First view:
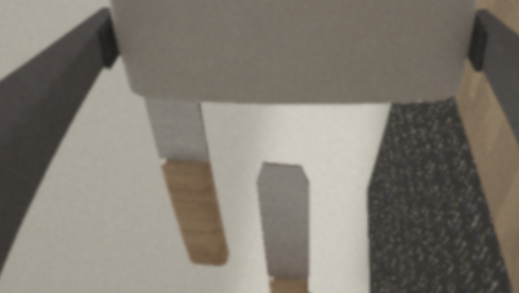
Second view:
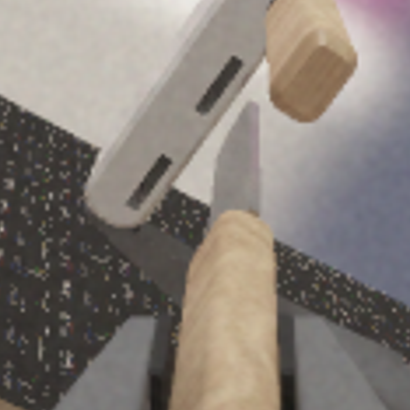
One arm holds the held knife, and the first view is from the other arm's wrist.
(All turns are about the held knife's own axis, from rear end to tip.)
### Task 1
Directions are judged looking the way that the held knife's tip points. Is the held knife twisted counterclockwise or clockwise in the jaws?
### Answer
clockwise
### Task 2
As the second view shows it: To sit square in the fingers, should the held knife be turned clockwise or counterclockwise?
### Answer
counterclockwise
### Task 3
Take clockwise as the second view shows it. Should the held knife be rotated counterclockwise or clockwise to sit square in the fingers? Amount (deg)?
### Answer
counterclockwise, 30°
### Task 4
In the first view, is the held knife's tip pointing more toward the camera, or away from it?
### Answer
toward
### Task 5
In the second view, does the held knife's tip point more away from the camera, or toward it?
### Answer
away
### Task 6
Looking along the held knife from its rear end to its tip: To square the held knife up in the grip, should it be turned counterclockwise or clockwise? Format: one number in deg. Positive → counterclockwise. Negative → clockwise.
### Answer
30
